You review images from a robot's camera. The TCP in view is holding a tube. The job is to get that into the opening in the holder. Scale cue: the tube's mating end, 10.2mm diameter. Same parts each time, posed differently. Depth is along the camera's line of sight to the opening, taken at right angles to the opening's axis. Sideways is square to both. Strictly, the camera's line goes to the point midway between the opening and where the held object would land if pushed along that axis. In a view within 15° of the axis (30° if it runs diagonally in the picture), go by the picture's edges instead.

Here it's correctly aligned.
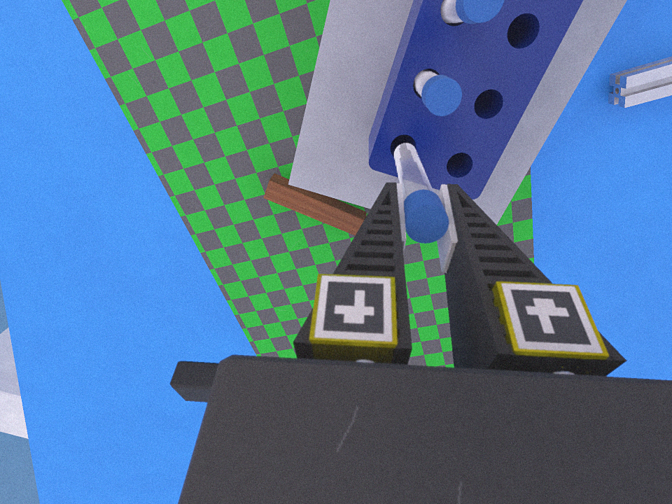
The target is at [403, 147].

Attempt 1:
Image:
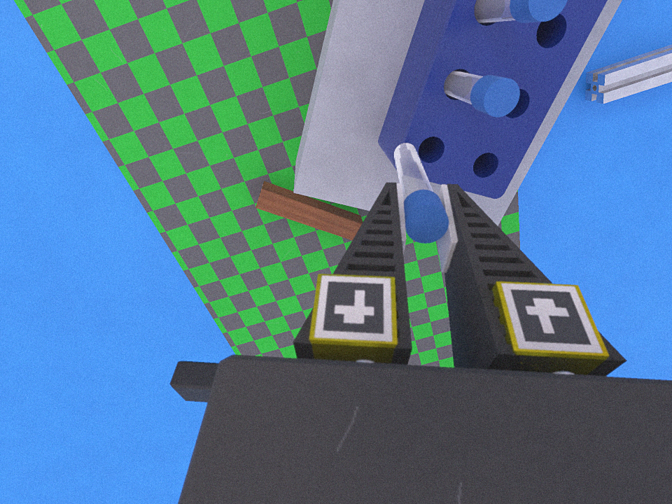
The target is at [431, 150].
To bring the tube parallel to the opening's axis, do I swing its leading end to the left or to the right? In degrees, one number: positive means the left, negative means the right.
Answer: 9
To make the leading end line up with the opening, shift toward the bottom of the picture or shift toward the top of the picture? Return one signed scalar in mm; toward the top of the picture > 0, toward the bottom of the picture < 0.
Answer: 0.1
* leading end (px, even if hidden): [405, 153]
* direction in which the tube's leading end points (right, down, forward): [0.08, -0.51, 0.86]

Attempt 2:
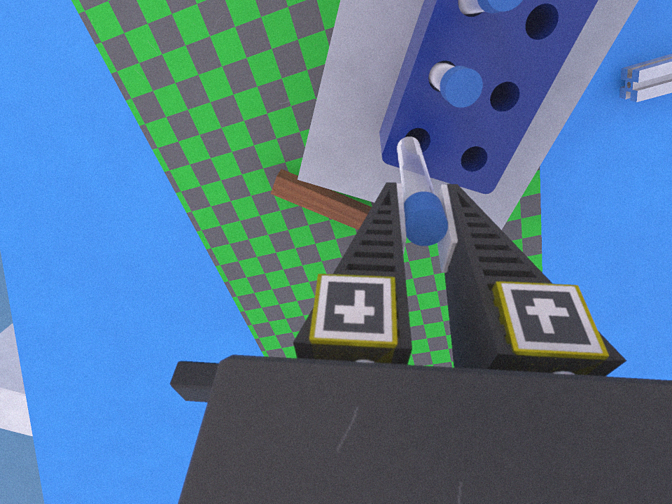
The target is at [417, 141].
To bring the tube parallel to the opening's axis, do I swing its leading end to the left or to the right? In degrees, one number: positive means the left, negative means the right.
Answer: 2
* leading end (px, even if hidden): [408, 147]
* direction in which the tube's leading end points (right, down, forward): [0.09, -0.55, 0.83]

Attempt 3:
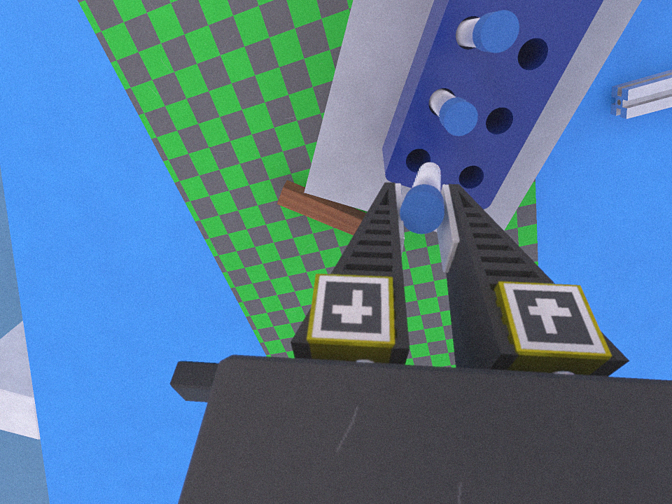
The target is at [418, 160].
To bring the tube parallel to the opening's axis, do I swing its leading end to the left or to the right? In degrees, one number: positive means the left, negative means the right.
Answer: 5
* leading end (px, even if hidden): [429, 173]
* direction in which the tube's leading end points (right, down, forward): [0.26, -0.35, 0.90]

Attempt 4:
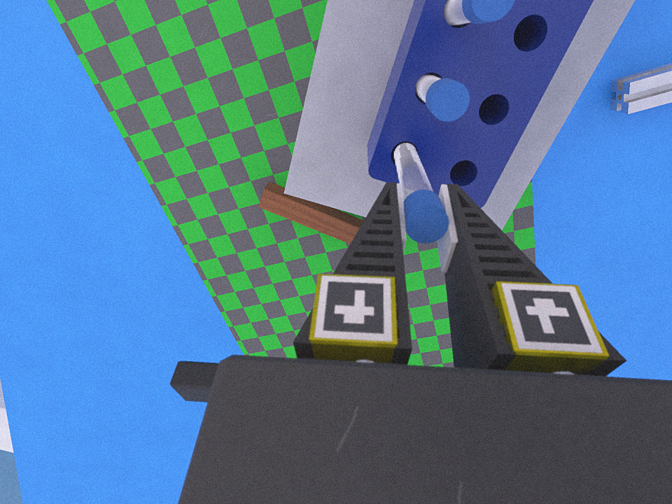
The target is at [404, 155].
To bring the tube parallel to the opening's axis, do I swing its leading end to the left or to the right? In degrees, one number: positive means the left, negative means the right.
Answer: 1
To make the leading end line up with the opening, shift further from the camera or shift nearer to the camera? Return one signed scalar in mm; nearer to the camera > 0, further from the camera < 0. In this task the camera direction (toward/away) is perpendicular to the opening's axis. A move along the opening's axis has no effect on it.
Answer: -0.7
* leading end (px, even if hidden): [405, 153]
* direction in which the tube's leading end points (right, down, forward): [0.08, -0.51, 0.86]

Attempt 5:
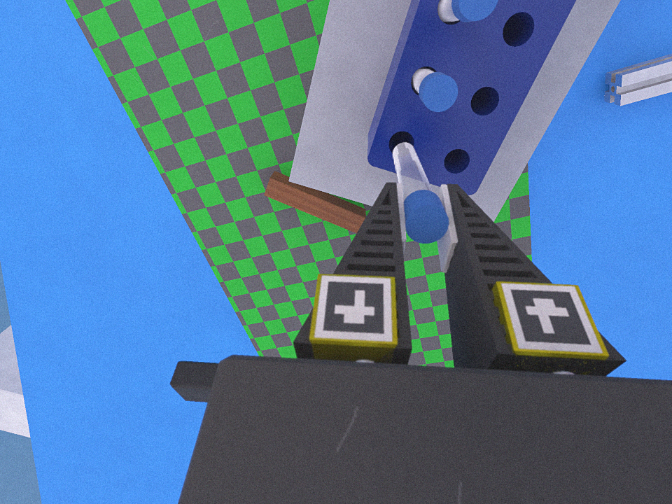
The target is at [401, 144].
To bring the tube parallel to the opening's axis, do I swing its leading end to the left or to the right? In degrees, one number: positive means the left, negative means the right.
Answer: -1
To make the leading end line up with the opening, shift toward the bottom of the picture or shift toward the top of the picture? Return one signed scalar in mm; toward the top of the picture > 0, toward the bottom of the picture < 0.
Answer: 0.4
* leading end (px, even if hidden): [403, 153]
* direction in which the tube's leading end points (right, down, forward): [0.07, -0.51, 0.86]

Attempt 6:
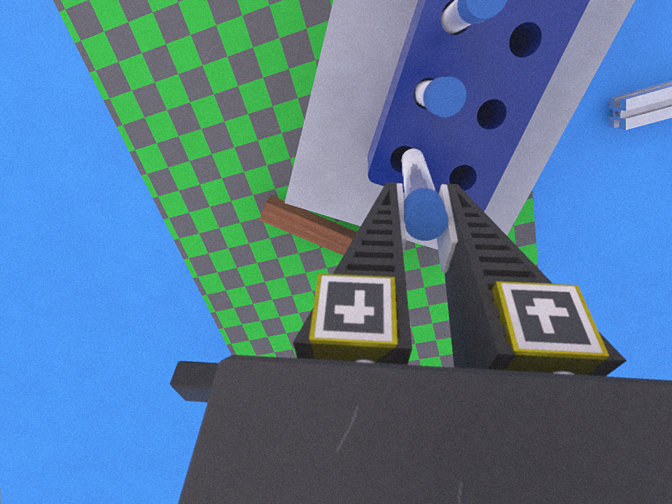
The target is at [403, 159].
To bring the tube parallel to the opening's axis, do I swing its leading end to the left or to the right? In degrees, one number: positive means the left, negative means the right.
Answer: 3
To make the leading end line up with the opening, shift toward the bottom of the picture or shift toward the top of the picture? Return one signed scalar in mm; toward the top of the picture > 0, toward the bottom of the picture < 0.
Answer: -0.2
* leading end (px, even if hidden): [412, 159]
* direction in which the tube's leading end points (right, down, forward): [0.13, -0.46, 0.88]

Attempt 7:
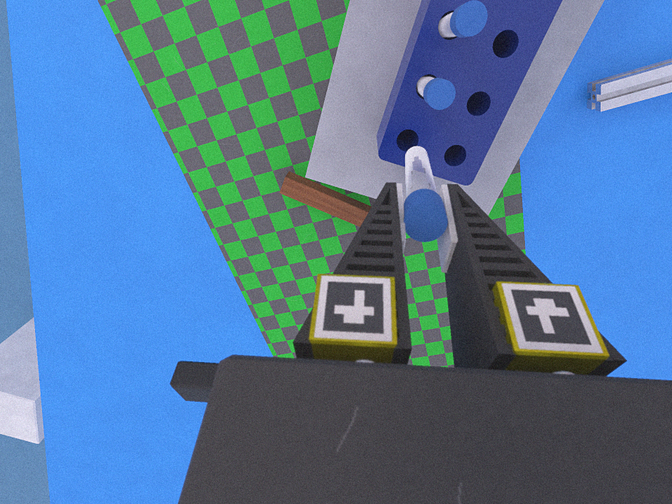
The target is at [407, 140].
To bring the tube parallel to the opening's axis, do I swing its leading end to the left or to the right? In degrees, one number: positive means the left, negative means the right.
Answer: 4
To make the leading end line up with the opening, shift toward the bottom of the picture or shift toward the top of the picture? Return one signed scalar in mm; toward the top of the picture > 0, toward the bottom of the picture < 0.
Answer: -2.3
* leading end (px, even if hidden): [416, 156]
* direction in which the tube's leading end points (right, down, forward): [0.15, -0.48, 0.86]
